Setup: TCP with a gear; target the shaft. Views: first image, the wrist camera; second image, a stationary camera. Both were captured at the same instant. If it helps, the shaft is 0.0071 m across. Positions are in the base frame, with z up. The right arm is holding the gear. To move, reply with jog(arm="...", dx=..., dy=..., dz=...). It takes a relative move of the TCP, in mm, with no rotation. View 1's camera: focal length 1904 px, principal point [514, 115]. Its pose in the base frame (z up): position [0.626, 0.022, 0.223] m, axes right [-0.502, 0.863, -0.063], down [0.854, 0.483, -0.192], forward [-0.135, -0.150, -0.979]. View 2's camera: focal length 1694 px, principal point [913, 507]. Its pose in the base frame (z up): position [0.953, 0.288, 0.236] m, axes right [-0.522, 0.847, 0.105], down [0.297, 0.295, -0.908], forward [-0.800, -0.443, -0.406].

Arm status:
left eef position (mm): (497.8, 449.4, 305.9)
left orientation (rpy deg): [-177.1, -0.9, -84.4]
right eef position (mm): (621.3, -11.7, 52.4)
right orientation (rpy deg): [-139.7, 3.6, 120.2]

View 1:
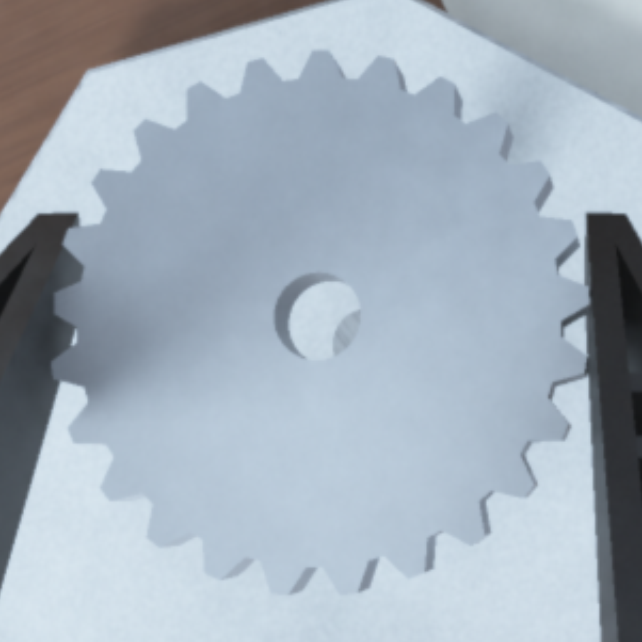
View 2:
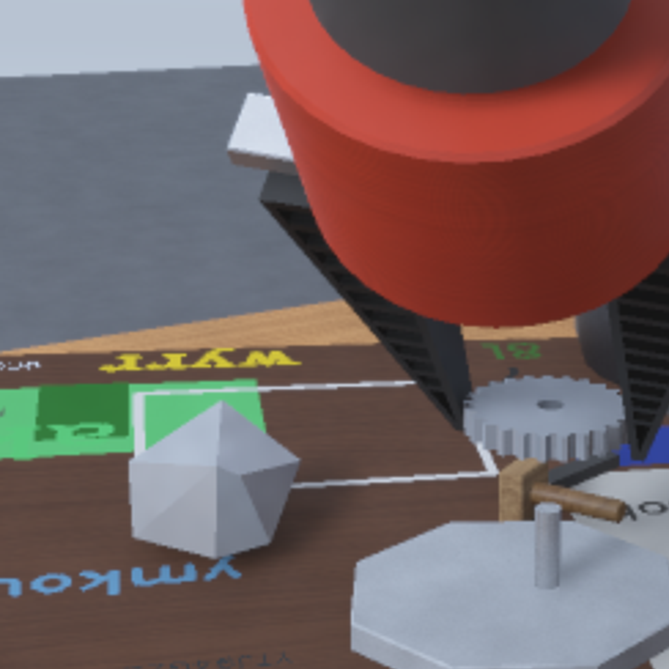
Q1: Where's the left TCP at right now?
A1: (497.8, 449.4, 305.9)
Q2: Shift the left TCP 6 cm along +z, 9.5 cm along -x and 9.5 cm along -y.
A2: jog(arm="left", dx=-95.0, dy=-95.0, dz=60.0)
